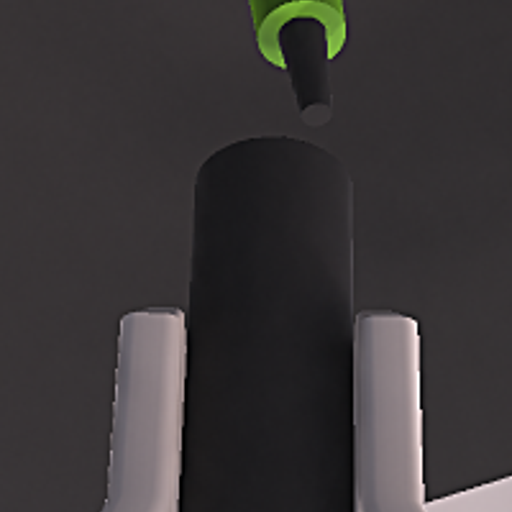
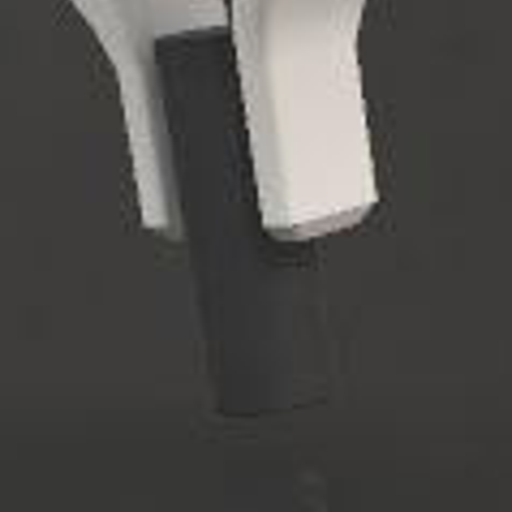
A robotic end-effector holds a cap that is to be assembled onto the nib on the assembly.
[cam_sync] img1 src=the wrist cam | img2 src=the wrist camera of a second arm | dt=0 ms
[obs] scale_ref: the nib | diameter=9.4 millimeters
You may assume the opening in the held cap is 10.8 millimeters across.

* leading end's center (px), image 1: (273, 186)
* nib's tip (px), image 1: (316, 115)
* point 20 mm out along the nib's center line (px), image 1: (347, 280)
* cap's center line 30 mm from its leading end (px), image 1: (267, 485)
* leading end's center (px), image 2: (276, 400)
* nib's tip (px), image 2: (311, 478)
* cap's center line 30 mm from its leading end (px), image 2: (231, 118)
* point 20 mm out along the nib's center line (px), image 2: (312, 294)
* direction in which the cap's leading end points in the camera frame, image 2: [0.13, 0.92, 0.38]
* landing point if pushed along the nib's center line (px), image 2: (276, 470)
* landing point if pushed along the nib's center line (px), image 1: (263, 123)

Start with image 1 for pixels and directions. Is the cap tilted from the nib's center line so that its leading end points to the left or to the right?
right

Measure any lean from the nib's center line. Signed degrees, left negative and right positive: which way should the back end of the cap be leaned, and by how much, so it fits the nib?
+8°

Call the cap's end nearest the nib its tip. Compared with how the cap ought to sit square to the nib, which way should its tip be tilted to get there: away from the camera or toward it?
Away from the camera
